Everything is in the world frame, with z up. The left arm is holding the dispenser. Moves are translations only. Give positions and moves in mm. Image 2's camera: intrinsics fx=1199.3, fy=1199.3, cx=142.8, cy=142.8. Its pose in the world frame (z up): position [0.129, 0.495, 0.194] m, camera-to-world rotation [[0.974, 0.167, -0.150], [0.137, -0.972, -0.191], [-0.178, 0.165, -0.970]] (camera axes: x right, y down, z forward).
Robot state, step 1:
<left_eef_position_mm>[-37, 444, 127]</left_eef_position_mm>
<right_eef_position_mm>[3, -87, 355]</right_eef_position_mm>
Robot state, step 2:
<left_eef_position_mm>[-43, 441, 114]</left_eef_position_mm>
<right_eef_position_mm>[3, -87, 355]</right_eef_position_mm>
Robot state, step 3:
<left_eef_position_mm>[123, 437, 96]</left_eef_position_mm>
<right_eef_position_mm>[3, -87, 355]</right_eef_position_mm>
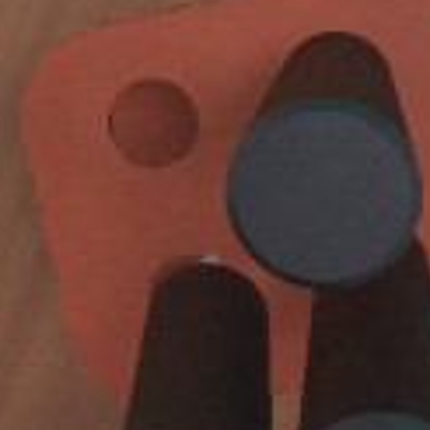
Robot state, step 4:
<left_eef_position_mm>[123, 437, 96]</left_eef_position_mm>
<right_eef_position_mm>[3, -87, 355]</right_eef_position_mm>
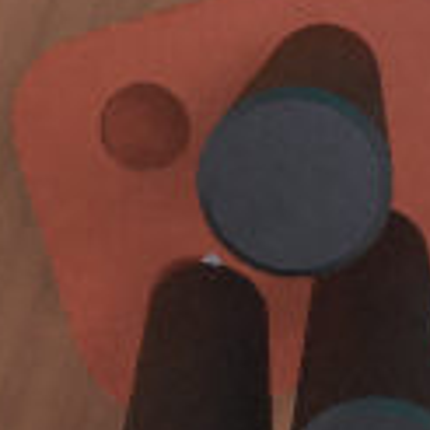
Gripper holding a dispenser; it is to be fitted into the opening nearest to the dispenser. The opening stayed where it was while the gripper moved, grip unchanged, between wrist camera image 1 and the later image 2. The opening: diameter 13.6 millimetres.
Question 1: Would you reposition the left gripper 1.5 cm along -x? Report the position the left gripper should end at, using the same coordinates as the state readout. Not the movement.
[108, 437, 96]
